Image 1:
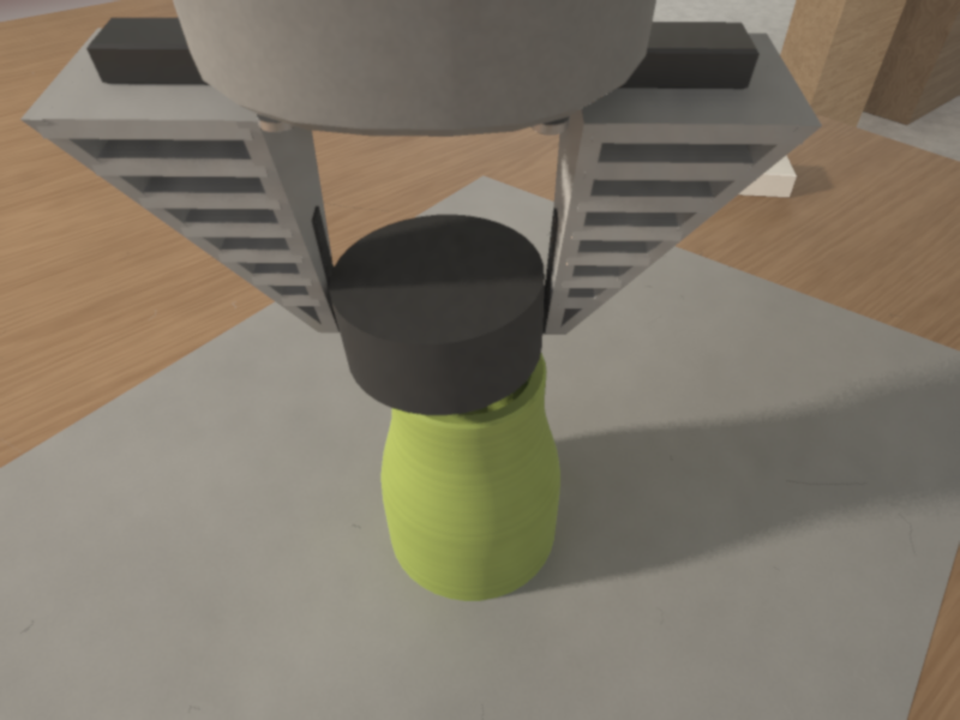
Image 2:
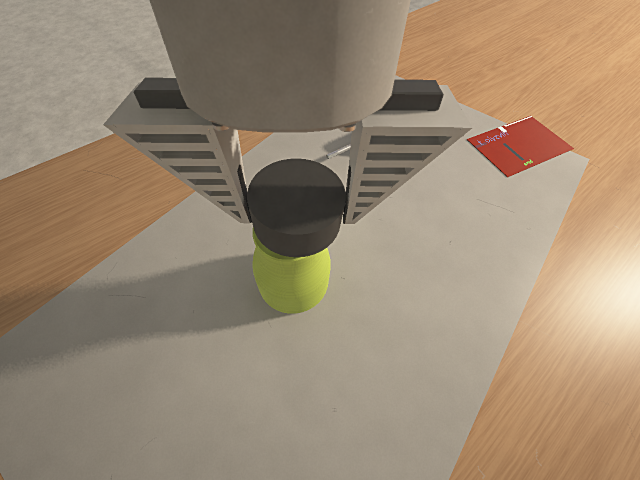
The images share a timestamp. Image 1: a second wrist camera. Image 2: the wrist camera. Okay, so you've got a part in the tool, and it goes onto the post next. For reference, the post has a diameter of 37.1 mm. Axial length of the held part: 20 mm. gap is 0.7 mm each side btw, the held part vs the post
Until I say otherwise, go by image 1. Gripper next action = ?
Move the part 4.8 mm to the right. Then slide it straight on.
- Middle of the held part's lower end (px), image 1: (444, 343)
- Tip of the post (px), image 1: (466, 366)
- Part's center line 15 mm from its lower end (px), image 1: (438, 289)
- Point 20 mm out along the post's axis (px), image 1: (464, 297)
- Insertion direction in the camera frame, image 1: [0.01, 0.73, 0.68]
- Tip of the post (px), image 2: (288, 228)
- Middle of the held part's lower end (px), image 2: (297, 219)
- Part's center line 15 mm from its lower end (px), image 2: (297, 199)
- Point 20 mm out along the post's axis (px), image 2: (285, 205)
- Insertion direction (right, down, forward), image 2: [-0.02, 0.52, 0.85]
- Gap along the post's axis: 7.9 mm
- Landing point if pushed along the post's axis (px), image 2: (297, 227)
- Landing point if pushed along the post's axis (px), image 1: (446, 368)
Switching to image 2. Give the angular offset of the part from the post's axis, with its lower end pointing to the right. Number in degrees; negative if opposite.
-2
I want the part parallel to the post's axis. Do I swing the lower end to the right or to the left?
Right
